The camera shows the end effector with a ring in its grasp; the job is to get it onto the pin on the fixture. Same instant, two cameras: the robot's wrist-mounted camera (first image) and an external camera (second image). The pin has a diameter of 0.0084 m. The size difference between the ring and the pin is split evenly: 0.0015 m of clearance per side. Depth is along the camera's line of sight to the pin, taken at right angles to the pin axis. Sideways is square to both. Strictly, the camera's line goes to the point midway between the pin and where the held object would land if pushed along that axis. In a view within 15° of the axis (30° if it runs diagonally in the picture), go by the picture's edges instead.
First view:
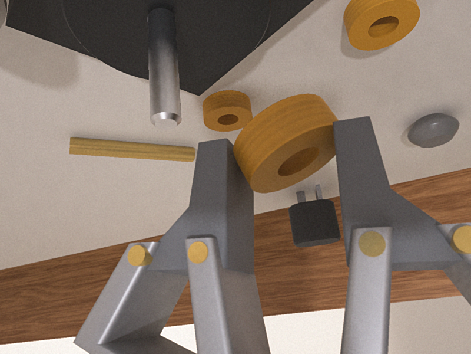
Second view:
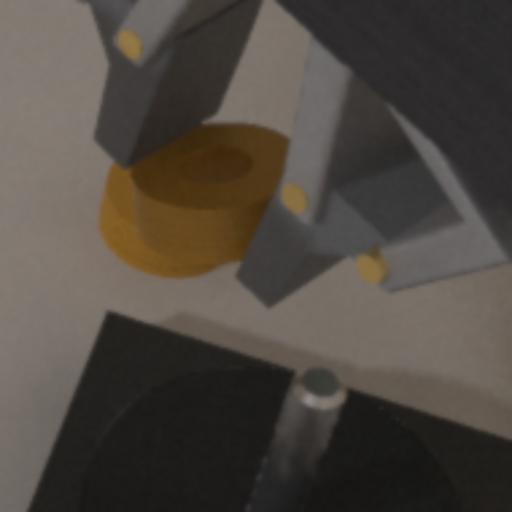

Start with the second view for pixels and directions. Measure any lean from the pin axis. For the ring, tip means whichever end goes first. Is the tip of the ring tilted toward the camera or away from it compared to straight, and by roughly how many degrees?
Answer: Toward the camera, 11.2°

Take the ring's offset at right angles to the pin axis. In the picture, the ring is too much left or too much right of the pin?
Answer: Too much left

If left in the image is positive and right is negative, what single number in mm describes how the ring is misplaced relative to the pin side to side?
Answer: +22.3 mm

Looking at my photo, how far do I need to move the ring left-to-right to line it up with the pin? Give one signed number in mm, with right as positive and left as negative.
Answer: +22.3 mm

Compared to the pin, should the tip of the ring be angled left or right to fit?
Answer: Left.

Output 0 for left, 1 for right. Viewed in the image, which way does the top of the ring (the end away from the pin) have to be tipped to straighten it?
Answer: 1

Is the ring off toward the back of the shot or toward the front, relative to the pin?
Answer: Toward the back

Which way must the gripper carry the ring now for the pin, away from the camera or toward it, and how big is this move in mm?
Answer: Toward the camera, 19.3 mm.

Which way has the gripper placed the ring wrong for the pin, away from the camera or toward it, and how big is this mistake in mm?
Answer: Away from the camera, 19.3 mm.
